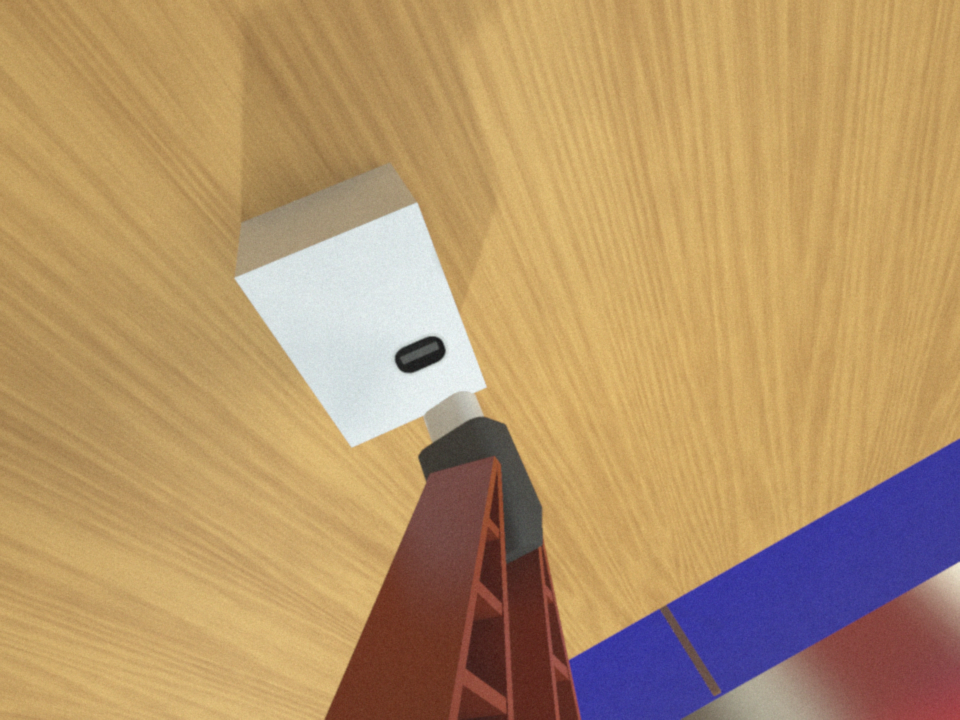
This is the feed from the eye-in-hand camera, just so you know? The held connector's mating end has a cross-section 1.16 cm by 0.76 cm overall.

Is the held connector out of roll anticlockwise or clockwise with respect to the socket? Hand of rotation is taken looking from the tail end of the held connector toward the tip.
anticlockwise
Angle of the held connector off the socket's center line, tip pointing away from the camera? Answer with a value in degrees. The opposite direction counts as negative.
-22
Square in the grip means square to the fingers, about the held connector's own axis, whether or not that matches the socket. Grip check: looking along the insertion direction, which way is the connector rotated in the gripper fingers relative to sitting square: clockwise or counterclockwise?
Counterclockwise
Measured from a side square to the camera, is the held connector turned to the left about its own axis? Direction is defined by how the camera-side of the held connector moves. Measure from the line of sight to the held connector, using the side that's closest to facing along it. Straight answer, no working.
yes
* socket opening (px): (420, 354)
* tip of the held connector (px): (449, 405)
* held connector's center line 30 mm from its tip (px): (503, 546)
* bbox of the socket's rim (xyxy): [394, 335, 445, 373]
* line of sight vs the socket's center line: 37°
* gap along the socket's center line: 20 mm
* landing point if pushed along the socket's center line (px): (426, 353)
